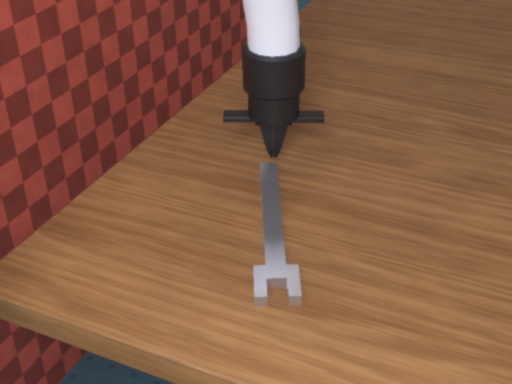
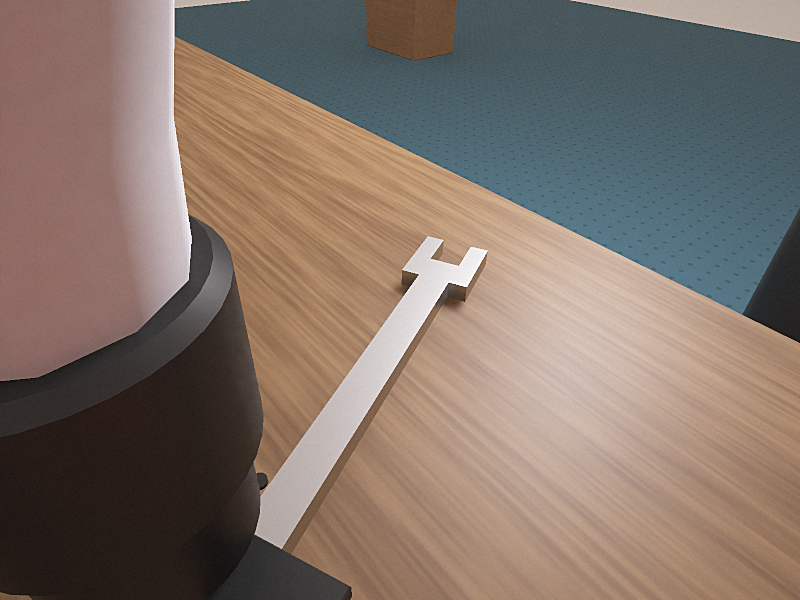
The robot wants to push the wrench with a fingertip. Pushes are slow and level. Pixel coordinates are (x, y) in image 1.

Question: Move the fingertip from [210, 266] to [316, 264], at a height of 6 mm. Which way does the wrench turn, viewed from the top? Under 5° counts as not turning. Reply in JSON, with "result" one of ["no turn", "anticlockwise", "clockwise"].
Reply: {"result": "anticlockwise"}
